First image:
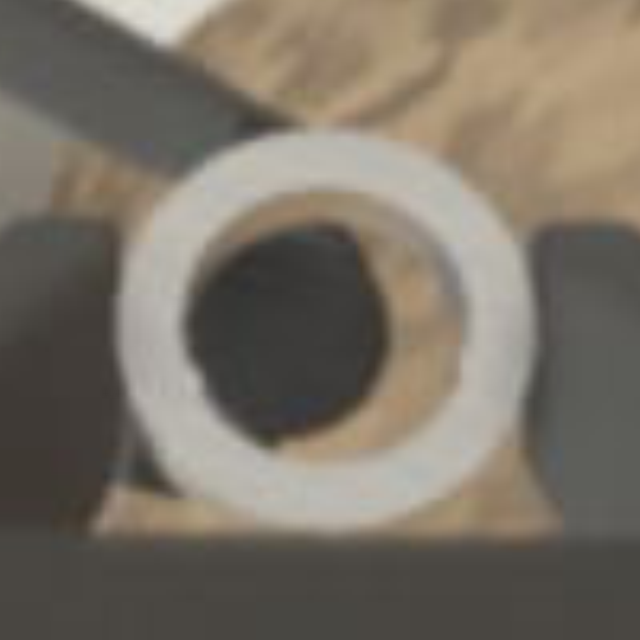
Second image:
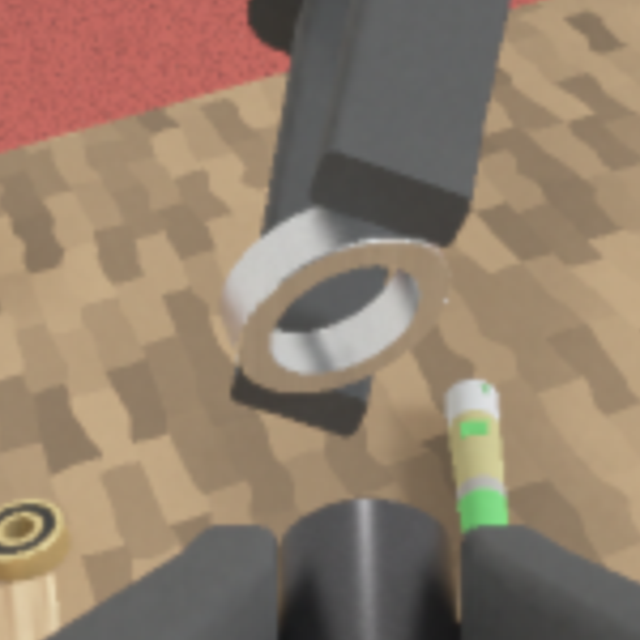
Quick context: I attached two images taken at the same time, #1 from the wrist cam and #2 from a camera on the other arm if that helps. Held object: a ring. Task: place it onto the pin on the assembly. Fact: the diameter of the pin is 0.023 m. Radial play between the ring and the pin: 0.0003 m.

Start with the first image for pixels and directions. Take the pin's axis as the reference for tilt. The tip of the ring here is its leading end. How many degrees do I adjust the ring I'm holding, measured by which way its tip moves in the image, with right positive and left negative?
-3°
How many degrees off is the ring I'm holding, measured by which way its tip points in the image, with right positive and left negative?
3°
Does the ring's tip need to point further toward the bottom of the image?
No
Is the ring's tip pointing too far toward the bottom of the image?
Yes
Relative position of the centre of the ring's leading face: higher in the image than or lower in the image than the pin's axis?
Higher
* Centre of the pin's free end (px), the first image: (283,333)
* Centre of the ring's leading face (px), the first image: (322,352)
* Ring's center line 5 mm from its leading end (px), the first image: (324,334)
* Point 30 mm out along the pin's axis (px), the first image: (308,360)
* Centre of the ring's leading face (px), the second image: (345,321)
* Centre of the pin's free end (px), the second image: (365,545)
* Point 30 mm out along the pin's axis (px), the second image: (359,381)
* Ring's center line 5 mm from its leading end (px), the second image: (333,296)
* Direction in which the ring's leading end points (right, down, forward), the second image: [0.35, 0.84, -0.42]
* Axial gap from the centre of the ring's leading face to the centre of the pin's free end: 42 mm
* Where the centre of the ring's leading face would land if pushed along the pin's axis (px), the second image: (351,544)
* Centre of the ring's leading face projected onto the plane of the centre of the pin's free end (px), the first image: (284,316)
